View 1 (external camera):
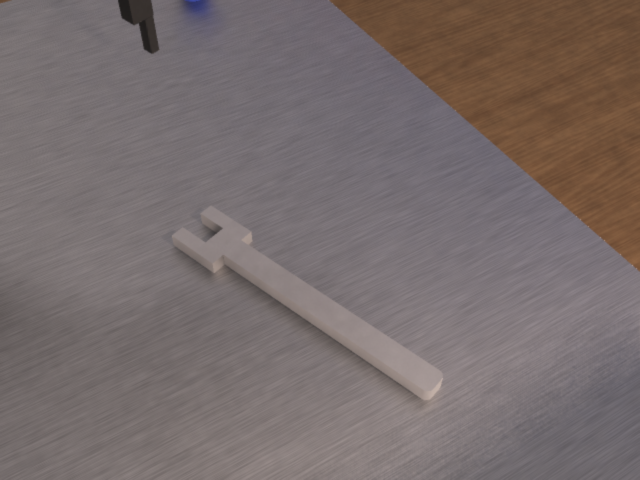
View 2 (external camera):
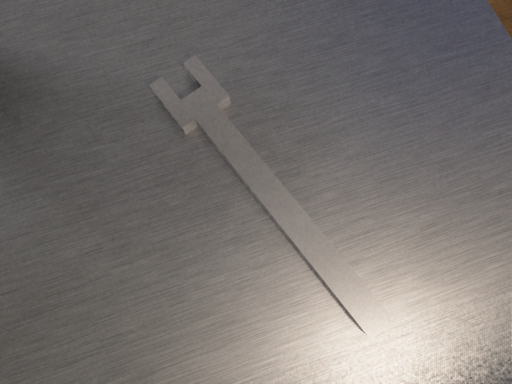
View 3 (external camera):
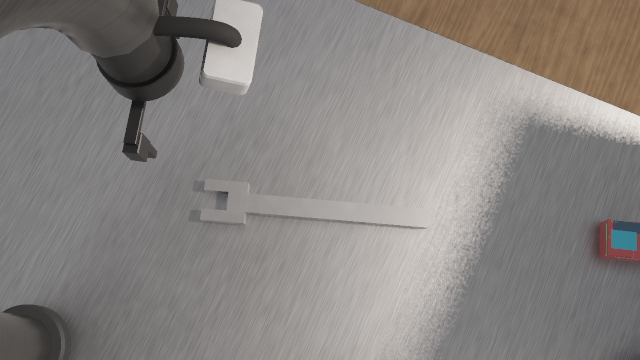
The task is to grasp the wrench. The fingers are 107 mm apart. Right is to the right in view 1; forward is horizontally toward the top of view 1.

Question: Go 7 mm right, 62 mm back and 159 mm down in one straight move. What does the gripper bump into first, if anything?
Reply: Nothing
